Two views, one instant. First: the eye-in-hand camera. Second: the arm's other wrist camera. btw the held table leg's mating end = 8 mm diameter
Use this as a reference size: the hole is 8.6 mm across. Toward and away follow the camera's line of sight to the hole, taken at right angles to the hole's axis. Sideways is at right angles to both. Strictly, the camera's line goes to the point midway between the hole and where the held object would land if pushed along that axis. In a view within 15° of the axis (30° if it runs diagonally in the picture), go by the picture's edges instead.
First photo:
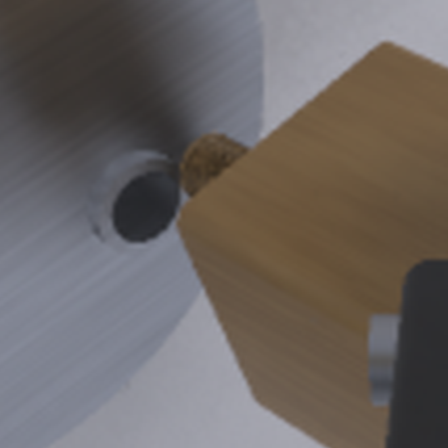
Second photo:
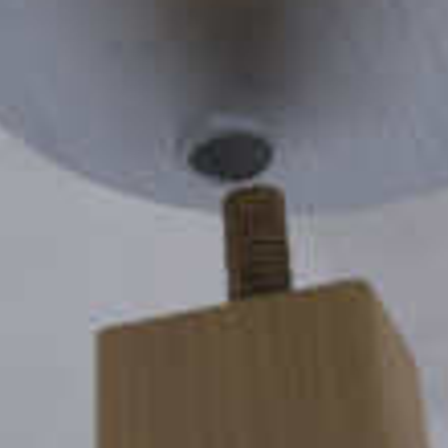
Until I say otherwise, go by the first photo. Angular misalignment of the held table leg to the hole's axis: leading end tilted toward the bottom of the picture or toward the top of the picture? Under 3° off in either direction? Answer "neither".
down
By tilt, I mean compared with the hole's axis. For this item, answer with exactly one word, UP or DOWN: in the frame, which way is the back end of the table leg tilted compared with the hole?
UP
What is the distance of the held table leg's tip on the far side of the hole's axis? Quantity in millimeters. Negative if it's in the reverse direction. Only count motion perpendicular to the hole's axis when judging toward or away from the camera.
2
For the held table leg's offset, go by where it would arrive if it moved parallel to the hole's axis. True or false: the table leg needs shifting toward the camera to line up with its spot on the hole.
True
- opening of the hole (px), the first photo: (146, 207)
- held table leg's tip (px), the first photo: (205, 165)
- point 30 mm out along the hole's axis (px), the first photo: (320, 338)
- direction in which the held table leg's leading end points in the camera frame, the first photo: [-0.77, -0.42, 0.48]
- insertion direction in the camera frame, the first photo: [-0.70, -0.47, 0.53]
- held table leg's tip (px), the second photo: (253, 197)
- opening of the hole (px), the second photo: (224, 158)
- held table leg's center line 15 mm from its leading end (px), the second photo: (262, 319)
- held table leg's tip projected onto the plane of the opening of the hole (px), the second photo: (252, 189)
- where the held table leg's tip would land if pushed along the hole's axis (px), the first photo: (199, 160)
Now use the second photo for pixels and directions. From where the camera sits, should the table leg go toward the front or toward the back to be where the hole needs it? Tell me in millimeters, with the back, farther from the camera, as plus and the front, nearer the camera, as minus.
-7 mm
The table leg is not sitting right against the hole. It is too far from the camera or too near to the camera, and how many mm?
Too far from the camera, by 7 mm.
